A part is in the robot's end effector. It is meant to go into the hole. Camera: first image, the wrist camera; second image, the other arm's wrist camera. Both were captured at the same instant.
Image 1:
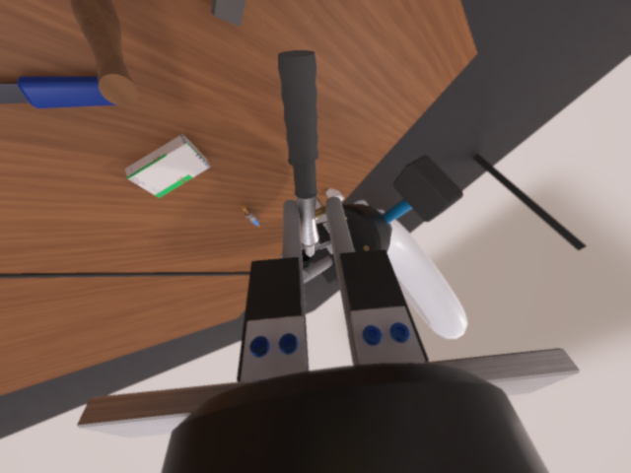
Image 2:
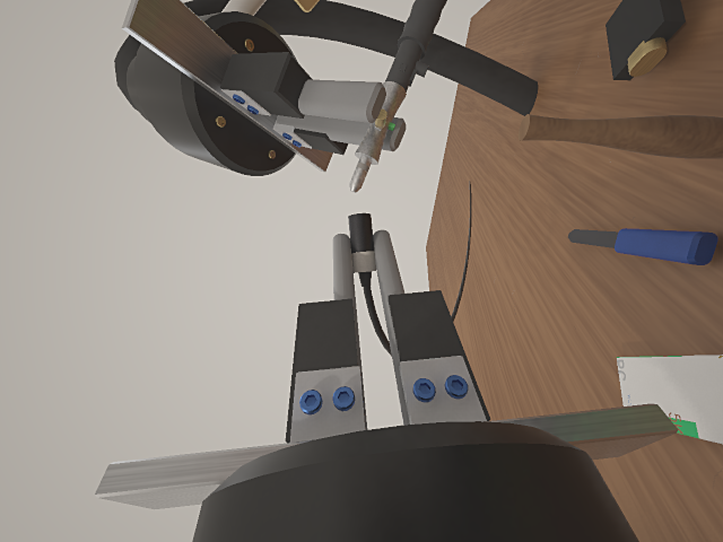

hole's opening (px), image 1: (305, 256)
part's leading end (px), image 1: (310, 254)
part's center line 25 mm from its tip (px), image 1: (308, 223)
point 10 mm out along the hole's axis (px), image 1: (308, 252)
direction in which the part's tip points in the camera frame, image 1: [0.03, 0.71, 0.70]
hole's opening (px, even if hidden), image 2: (359, 215)
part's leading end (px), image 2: (353, 191)
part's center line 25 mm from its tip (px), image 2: (375, 135)
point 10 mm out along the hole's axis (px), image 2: (357, 192)
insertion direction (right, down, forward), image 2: [0.09, 1.00, -0.03]
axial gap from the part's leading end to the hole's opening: 10.5 mm
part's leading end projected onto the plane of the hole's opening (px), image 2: (355, 216)
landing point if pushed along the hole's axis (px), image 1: (307, 258)

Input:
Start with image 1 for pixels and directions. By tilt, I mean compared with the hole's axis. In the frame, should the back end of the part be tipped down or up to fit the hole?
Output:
down

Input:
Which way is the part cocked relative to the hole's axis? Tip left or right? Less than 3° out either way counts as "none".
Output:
right

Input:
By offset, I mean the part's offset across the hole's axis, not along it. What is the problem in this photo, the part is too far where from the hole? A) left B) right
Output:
B

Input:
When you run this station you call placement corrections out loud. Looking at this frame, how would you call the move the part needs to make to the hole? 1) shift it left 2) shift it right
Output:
1

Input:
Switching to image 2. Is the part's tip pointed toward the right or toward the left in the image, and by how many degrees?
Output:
Toward the left, 28°

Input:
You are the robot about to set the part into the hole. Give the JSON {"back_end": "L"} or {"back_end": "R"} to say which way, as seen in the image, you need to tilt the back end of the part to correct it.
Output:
{"back_end": "L"}

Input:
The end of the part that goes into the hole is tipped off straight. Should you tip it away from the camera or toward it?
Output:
toward
